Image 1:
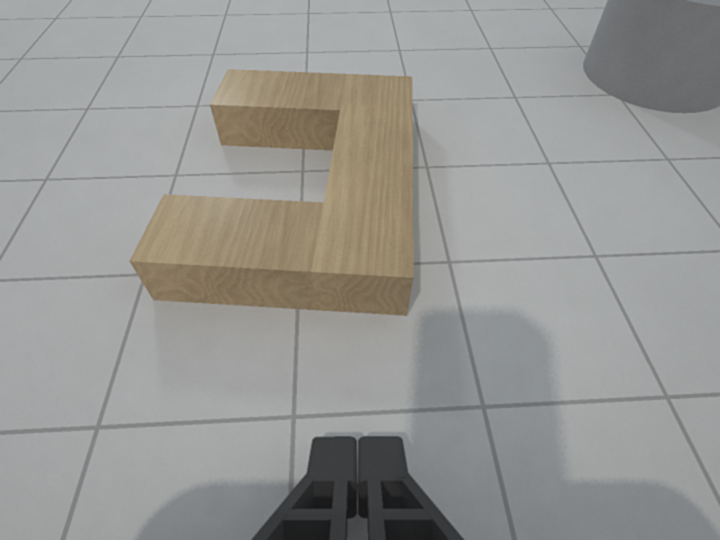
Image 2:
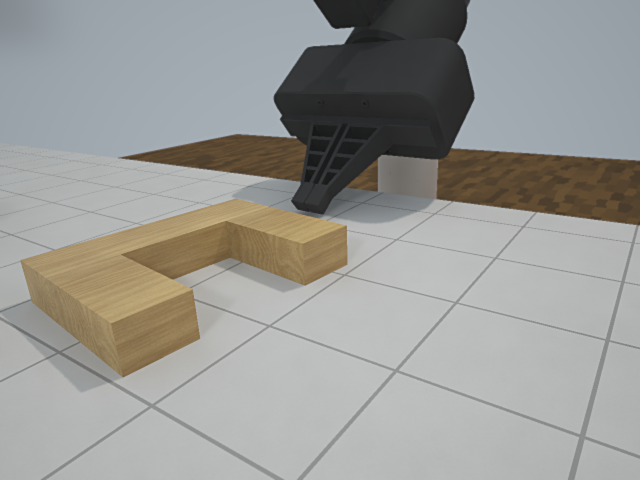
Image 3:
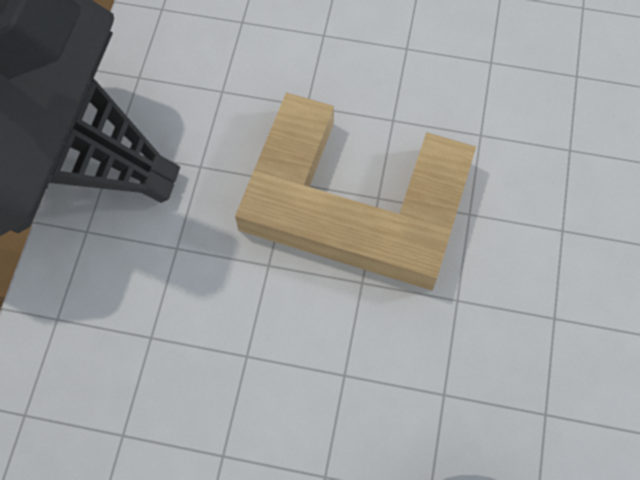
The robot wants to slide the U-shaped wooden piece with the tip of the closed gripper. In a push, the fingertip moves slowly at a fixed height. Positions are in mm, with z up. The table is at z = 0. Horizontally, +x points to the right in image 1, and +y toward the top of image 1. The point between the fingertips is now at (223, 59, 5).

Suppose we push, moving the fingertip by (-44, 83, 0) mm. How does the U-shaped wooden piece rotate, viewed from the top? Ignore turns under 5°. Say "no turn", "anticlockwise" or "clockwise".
clockwise

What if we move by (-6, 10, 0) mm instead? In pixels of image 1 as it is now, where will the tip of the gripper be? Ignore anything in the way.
(333, 414)
